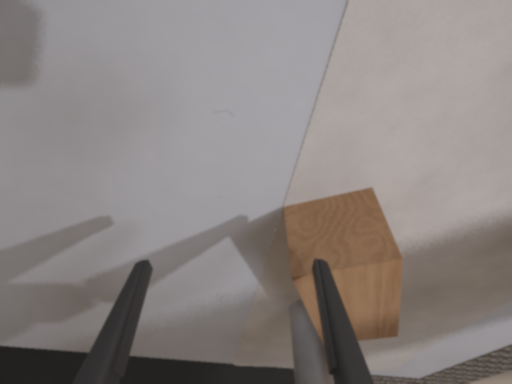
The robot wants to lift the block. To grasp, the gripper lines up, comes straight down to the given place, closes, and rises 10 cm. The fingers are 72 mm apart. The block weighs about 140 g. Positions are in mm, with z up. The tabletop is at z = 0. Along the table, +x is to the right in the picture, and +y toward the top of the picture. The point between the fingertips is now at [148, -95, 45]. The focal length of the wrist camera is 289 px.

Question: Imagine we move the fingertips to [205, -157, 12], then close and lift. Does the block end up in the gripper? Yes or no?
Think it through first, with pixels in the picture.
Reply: Open fingertips: [271, 269] and [376, 269]
Their height above the table: 12 mm
Way in: a finger hits the block at [397, 315].
Answer: No
